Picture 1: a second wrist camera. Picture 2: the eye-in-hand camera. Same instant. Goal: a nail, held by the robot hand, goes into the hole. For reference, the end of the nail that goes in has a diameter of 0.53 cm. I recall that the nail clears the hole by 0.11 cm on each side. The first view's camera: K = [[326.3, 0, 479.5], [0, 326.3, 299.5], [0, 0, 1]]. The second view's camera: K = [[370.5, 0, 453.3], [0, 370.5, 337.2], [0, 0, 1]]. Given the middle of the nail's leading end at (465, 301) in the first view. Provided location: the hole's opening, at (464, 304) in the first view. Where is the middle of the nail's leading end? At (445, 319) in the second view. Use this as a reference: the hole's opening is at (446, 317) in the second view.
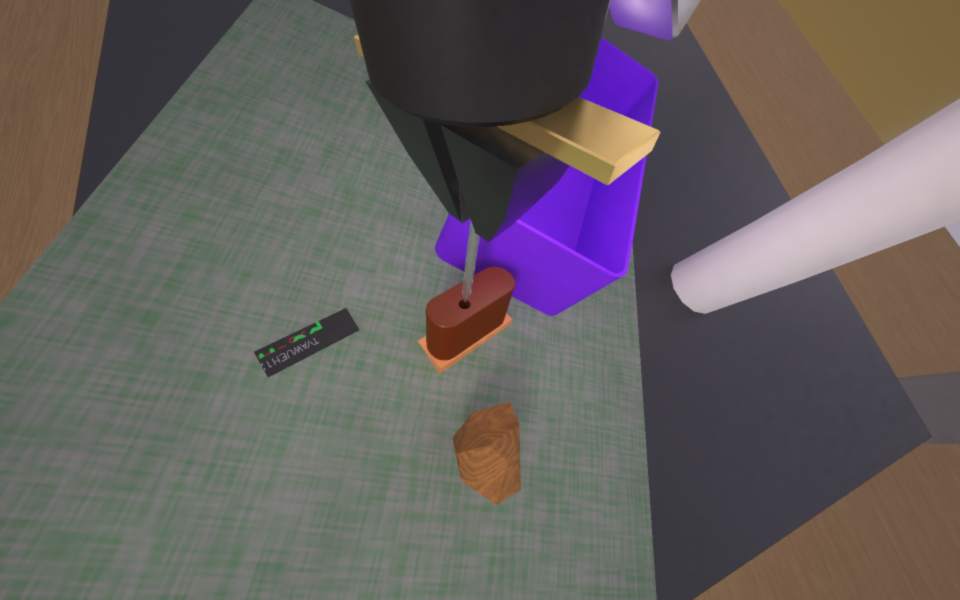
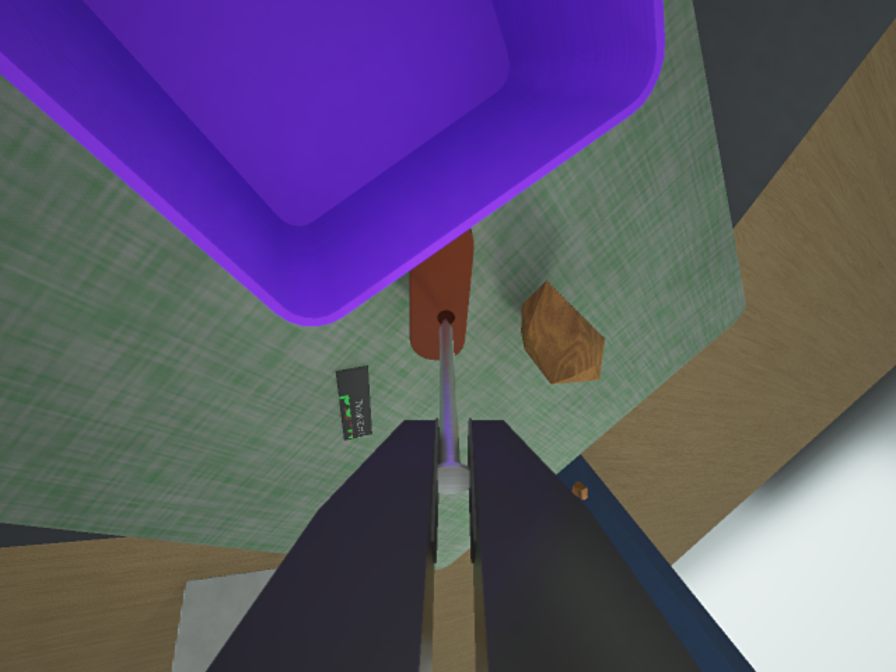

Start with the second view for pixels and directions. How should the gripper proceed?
It's lined up and straight, so push it straight in.
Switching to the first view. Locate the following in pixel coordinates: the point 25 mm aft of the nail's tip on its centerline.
(469, 273)
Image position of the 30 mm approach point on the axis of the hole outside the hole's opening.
(469, 270)
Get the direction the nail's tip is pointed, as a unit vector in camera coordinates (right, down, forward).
[-0.12, 0.61, 0.78]
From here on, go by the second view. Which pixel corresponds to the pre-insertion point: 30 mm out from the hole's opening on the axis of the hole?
(447, 362)
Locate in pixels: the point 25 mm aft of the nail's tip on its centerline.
(446, 356)
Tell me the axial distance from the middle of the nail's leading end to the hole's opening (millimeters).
2.1 mm
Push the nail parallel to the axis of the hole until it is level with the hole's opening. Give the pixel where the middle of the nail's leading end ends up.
(445, 316)
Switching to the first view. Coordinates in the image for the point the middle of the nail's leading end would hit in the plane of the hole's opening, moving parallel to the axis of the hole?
(464, 303)
